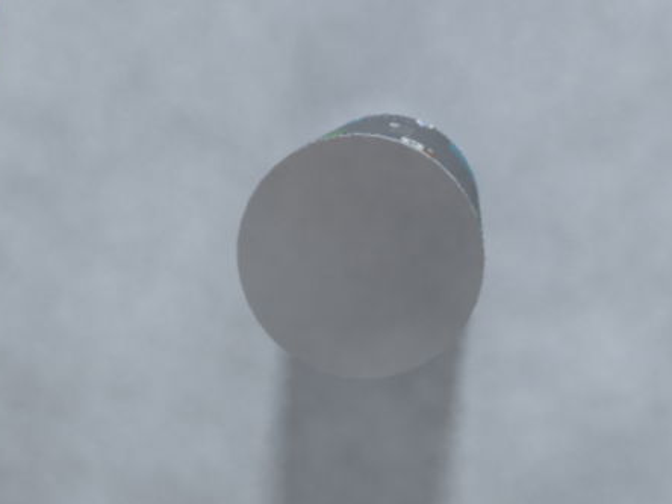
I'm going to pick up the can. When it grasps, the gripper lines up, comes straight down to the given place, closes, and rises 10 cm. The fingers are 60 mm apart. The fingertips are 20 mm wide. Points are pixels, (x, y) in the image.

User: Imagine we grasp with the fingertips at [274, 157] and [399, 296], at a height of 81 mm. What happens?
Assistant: A finger hits the can on the way in.
